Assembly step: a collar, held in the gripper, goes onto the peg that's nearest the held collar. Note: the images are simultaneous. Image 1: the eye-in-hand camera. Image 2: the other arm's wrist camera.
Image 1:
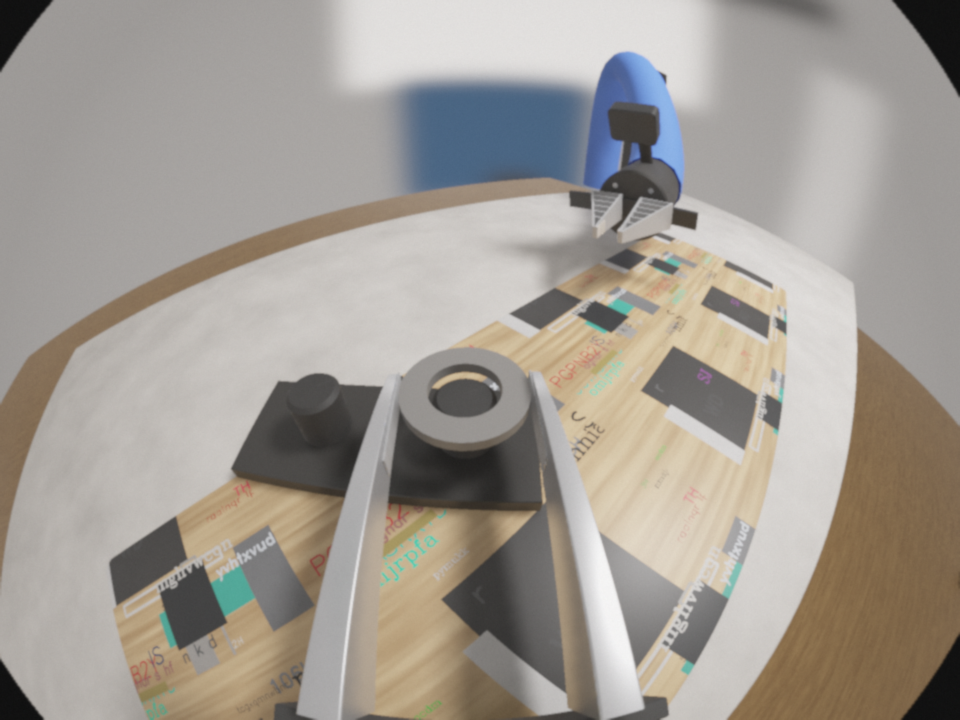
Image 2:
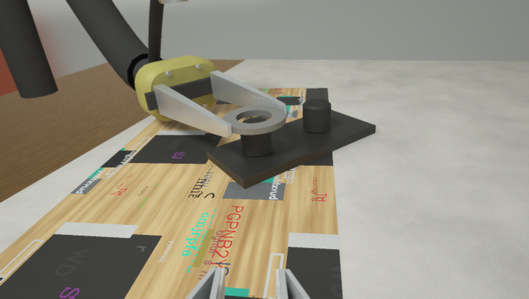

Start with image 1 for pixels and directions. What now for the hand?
It's lined up and straight, so guide it straight on.
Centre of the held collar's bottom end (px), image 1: [464, 397]
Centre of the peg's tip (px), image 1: [464, 397]
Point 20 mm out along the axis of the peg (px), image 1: [463, 358]
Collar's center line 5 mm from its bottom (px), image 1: [464, 388]
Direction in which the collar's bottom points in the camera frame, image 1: [0.01, 0.75, 0.66]
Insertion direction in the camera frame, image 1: [0.01, 0.75, 0.66]
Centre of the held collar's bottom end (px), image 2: [254, 122]
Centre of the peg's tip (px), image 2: [254, 122]
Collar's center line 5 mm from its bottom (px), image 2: [253, 116]
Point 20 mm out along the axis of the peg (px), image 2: [252, 99]
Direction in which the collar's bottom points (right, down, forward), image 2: [0.07, 0.89, 0.45]
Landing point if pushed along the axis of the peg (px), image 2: [254, 122]
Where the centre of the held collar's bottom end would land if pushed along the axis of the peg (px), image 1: [464, 398]
